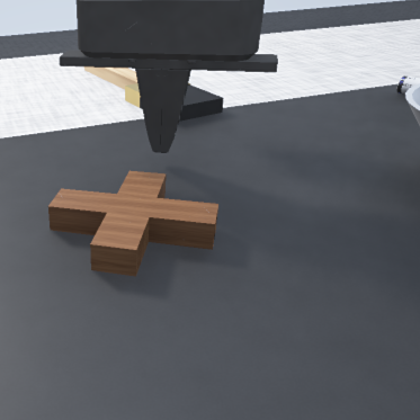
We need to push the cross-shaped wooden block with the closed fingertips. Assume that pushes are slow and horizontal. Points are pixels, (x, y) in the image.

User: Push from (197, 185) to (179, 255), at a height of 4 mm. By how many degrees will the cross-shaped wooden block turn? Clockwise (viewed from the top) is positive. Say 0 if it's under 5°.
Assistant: 46
